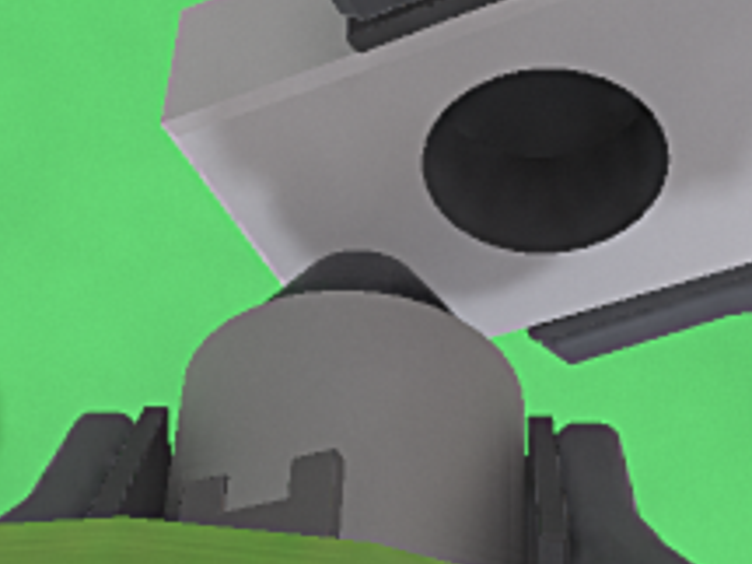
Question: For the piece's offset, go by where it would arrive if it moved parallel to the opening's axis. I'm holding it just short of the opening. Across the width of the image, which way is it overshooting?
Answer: To the left.

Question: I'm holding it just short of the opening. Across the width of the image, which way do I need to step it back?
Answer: To the right.

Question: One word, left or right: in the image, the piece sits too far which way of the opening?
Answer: left

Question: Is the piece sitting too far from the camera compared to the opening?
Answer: Yes
